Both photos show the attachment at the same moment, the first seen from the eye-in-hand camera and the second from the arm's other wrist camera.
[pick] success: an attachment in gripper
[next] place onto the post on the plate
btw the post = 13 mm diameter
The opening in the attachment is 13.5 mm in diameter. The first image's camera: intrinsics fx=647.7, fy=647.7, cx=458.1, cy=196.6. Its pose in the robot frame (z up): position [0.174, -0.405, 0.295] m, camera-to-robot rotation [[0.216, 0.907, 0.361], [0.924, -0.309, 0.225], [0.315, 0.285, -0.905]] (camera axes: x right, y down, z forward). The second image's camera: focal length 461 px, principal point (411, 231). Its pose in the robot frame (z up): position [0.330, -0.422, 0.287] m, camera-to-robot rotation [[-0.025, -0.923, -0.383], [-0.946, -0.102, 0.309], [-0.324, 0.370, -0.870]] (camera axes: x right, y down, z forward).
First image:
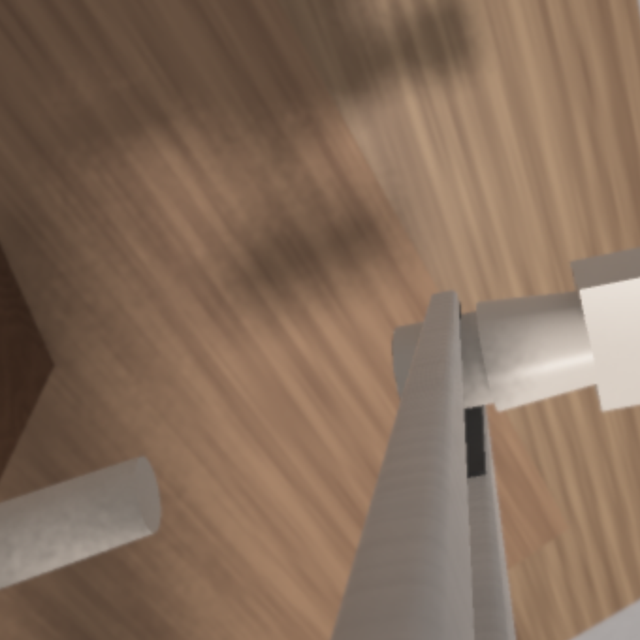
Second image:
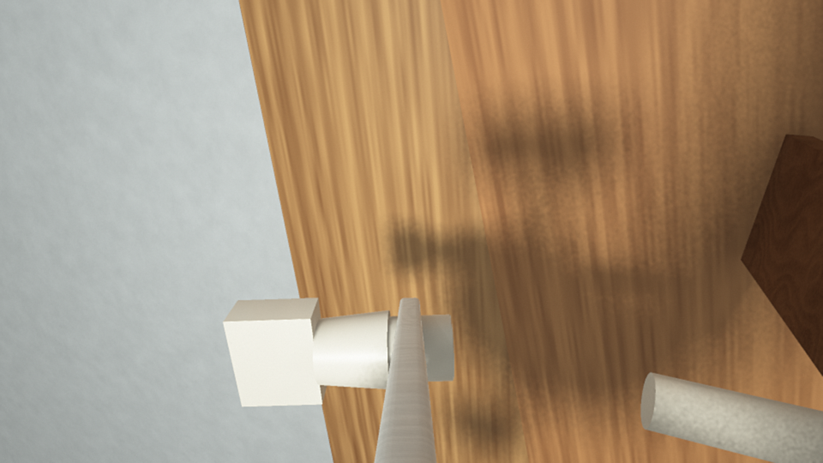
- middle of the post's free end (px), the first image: (148, 493)
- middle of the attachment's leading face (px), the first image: (403, 371)
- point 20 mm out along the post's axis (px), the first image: (263, 453)
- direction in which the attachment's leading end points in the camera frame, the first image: [-0.97, 0.21, 0.09]
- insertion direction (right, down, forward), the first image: [-0.94, 0.25, -0.25]
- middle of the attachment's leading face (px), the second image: (451, 347)
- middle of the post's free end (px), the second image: (647, 400)
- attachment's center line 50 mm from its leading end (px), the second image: (274, 352)
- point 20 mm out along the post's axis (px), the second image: (560, 379)
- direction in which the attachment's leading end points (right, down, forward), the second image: [1.00, -0.03, -0.01]
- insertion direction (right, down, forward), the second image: [0.95, 0.16, -0.28]
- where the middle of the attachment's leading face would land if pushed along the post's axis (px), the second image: (642, 392)
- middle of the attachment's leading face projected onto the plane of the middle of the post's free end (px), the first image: (147, 457)
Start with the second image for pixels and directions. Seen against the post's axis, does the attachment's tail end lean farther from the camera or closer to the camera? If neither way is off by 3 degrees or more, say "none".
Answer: closer
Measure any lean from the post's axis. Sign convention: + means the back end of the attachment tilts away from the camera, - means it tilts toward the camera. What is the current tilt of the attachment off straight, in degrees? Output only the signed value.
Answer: -13
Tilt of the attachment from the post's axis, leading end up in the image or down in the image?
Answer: up
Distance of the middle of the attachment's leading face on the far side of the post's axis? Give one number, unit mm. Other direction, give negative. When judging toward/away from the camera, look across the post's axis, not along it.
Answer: 7
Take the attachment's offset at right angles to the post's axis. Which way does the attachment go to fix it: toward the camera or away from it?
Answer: Toward the camera, 7 mm.
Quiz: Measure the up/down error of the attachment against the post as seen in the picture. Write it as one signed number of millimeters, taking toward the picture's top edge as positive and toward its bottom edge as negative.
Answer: +2 mm
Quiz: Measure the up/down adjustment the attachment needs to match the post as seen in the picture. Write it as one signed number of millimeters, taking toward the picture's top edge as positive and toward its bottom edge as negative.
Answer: -2 mm
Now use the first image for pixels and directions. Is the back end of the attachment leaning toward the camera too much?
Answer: Yes
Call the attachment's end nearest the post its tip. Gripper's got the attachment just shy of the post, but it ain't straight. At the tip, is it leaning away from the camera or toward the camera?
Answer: Away
